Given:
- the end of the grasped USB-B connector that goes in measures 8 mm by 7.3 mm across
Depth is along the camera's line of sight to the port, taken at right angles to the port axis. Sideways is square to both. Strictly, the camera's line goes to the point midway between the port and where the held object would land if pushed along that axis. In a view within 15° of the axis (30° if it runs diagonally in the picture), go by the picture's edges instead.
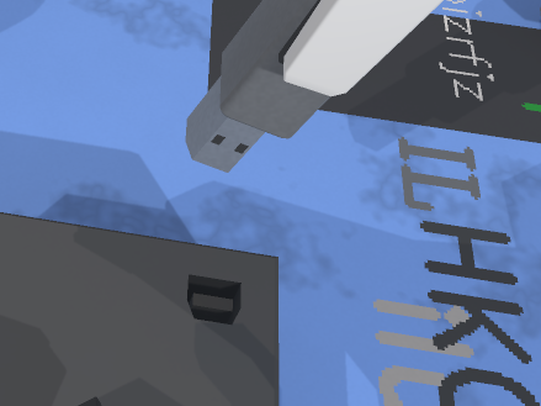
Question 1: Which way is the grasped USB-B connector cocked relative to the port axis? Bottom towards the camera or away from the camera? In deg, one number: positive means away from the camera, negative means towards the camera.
-7
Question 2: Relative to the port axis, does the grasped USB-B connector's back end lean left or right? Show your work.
Bottom at (210, 147)
10 mm back along its center line: (246, 105)
If it were straight, that would be at (226, 102)
The difference has a component of 19.8 px right
At about 7.6 px/mm, that's 19.8 / 7.6 = 2.6 mm
Its back end leans asin(2.6 / 10) = 15° that way, so its bottom points left
Answer: Right
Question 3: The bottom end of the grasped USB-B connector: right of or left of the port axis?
Left
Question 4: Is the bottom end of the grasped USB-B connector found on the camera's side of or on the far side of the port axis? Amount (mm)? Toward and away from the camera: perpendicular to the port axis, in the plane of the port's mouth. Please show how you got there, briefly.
Bottom at (210, 147), port at (213, 299)
Gap along the axis ≈ 27.3 mm
Pushed straight in, it lands at (175, 246)
Its miss has a component of 34.2 px away from the camera
Scale that way ≈ 5.2 px/mm
Offset = 34.2 / 5.2 = 6.6 mm
Answer: 6.6 mm to the far side
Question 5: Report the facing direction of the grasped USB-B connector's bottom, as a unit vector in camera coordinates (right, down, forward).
[-0.34, 0.55, 0.77]
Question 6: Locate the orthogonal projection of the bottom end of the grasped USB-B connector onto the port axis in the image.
(257, 205)
